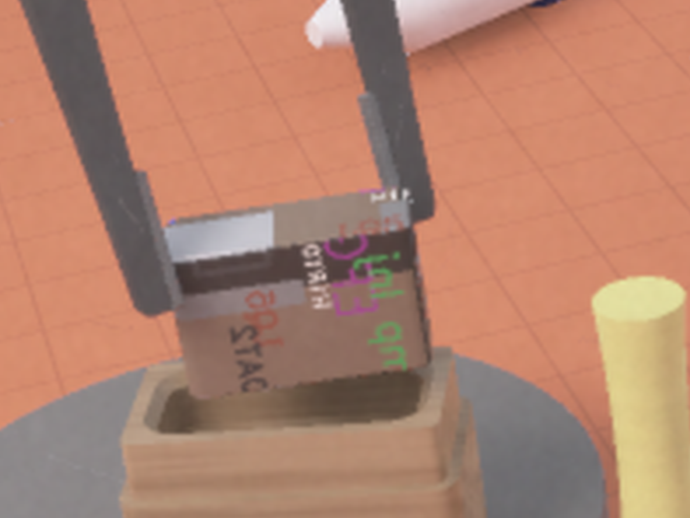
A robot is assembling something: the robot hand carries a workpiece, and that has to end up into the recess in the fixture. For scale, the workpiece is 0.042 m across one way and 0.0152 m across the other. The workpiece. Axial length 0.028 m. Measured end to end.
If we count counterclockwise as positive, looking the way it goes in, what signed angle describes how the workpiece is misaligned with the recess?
8.2°
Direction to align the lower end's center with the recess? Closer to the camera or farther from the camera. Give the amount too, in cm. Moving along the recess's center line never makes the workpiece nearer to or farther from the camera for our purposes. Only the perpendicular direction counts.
0.33 cm farther
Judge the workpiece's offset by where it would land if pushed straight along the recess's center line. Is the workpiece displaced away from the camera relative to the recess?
No
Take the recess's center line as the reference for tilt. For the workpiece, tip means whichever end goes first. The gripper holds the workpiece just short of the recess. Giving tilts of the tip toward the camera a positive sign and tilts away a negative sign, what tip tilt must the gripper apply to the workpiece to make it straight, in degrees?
+2.5°
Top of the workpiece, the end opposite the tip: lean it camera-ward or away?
Away
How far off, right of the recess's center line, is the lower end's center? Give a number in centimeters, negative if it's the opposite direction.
0.48
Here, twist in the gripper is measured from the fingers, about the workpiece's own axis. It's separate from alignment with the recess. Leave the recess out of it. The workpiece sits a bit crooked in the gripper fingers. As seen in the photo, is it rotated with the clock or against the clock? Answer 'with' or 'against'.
with
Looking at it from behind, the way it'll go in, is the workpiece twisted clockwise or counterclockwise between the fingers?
clockwise
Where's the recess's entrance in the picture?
(289, 394)
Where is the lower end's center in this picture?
(311, 361)
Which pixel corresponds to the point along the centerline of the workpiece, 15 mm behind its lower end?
(297, 286)
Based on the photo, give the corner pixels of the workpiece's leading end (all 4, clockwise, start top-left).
(194, 358), (427, 324), (431, 365), (193, 400)
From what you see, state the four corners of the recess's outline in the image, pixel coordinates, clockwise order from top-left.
(169, 375), (424, 359), (413, 414), (150, 429)
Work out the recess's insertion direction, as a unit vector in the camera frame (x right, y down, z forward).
[0.12, 0.89, 0.43]
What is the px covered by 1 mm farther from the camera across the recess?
2.8
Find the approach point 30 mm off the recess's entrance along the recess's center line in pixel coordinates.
(263, 240)
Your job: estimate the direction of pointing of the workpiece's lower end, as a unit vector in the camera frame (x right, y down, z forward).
[0.13, 0.87, 0.47]
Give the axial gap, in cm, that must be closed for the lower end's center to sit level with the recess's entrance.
0.73 cm
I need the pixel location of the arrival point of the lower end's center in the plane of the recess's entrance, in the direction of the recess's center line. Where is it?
(317, 398)
